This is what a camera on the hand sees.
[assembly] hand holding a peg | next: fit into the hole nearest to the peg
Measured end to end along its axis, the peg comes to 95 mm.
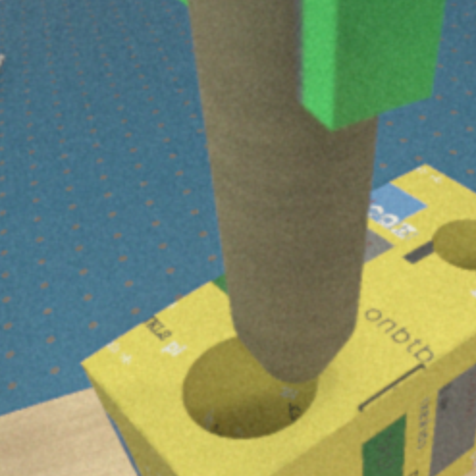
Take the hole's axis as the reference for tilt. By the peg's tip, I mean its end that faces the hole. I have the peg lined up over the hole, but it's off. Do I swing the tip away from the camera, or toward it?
Toward the camera.

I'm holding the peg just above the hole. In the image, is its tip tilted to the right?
No

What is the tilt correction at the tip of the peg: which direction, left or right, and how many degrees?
Right, 4°

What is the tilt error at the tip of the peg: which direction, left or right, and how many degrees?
Left, 4°

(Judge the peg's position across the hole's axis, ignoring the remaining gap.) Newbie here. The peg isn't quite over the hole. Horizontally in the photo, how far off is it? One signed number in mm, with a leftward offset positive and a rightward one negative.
-9.5 mm

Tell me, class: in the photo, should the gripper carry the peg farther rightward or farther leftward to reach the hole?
It should carry it farther leftward.

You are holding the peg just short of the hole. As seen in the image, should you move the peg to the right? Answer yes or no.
No

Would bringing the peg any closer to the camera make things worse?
No

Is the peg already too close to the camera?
No

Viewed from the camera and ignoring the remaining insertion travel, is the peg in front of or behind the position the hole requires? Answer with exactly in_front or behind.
behind
